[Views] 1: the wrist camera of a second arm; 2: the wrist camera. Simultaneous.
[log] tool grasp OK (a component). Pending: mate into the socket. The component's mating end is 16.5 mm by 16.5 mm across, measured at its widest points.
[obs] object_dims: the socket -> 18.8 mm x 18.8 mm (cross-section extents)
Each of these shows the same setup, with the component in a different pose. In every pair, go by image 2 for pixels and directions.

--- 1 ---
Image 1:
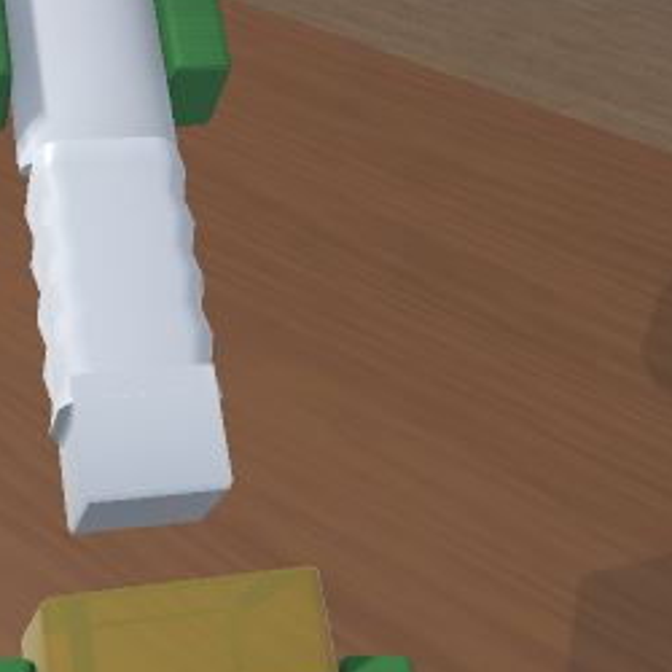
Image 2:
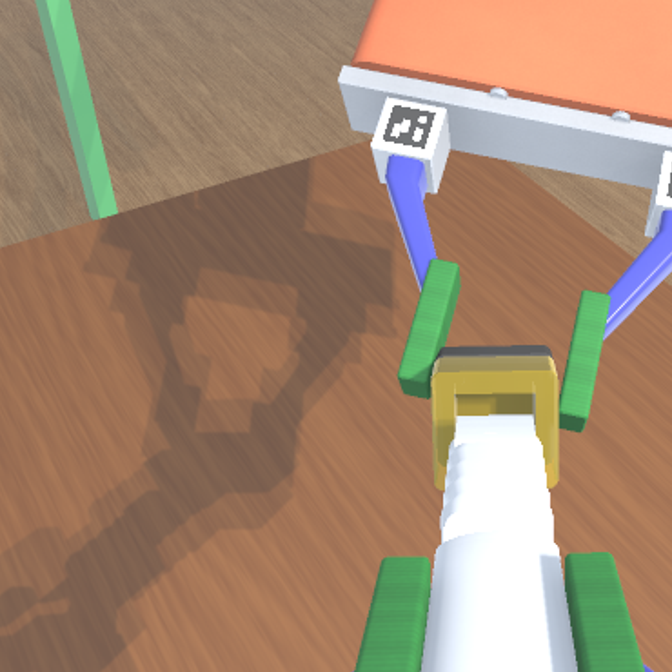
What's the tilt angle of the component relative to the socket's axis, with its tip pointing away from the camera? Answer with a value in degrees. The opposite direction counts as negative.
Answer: 0
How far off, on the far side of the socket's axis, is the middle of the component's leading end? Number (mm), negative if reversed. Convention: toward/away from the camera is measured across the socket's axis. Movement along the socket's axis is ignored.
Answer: 0
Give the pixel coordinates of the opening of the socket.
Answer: (495, 432)
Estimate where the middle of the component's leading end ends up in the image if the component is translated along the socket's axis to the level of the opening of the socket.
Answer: (495, 432)
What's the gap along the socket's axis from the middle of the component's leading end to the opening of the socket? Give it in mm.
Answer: 10 mm

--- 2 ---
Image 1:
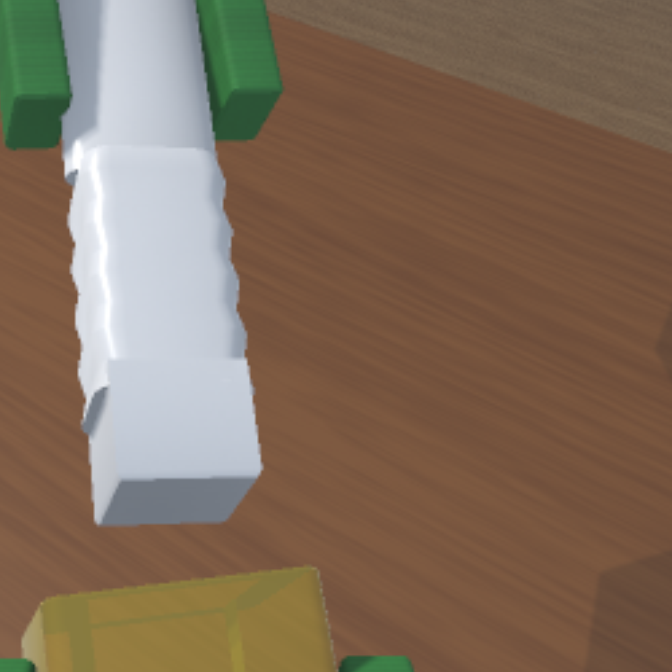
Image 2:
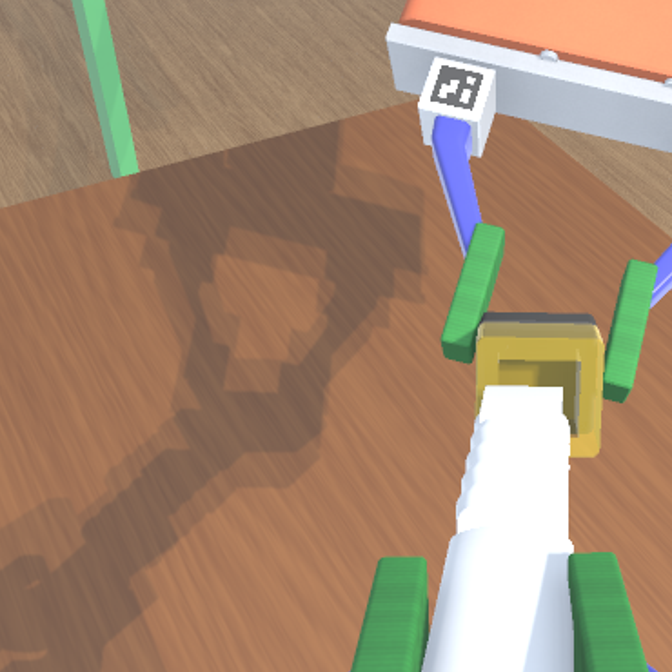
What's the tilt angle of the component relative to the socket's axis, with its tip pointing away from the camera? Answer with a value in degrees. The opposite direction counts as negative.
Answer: -6
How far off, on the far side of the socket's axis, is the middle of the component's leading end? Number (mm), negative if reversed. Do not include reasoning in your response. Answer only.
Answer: 0
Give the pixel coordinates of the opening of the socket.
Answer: (538, 399)
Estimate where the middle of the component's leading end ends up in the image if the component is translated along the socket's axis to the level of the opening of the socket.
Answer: (523, 400)
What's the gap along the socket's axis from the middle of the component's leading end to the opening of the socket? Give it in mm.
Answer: 11 mm

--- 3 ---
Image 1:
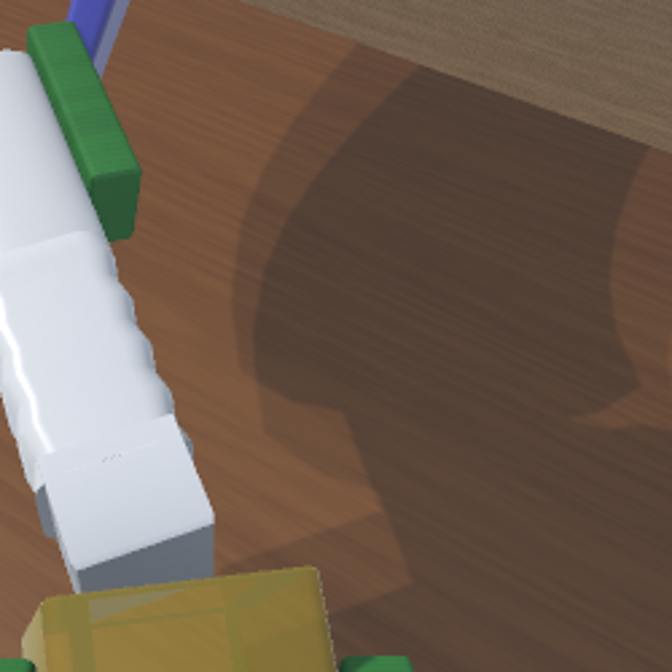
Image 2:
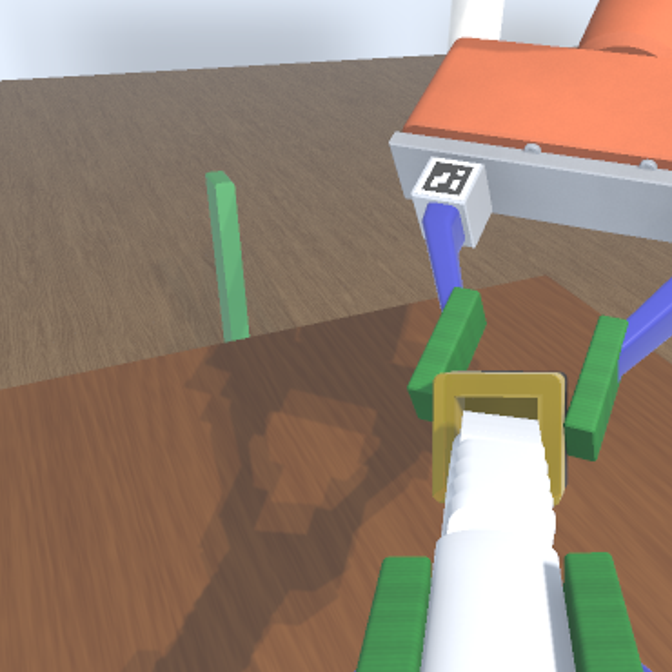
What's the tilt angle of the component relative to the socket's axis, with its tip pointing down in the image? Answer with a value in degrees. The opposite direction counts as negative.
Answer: -15
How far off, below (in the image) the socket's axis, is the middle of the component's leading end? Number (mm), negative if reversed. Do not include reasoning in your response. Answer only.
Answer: 2
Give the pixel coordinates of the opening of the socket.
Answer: (495, 439)
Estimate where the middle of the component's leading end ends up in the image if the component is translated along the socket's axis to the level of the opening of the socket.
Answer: (498, 447)
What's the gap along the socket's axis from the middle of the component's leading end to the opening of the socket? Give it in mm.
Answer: 4 mm

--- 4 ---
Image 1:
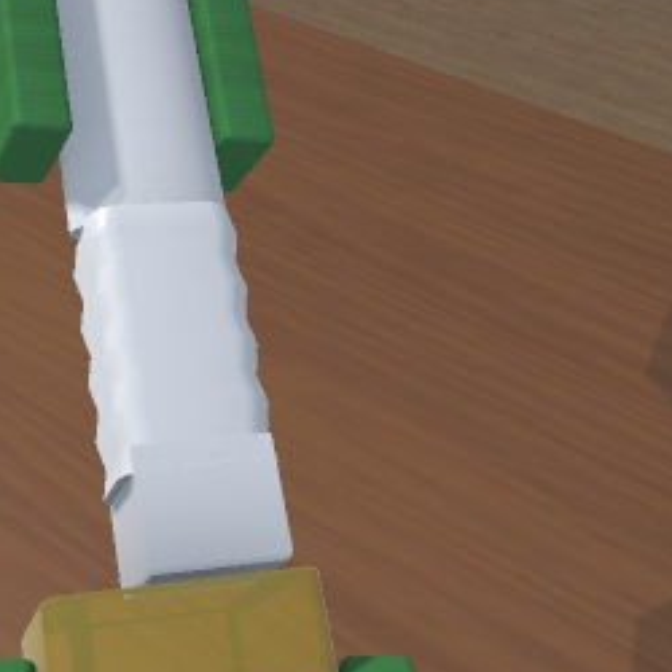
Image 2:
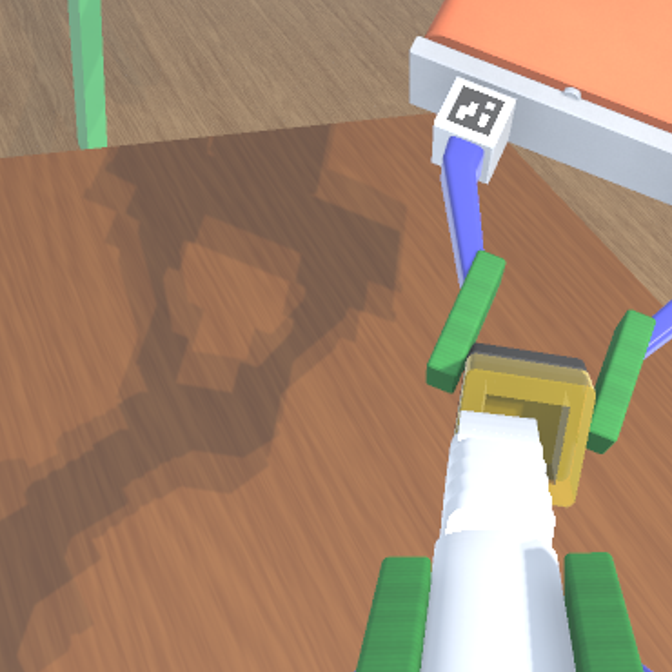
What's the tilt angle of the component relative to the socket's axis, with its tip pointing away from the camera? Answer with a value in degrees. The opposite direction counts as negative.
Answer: 0
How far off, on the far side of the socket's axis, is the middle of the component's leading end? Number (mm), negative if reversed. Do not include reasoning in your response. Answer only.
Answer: 1
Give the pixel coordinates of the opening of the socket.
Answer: (521, 440)
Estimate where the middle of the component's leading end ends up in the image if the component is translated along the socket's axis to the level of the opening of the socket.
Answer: (493, 444)
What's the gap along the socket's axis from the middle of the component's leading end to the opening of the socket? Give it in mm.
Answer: 2 mm
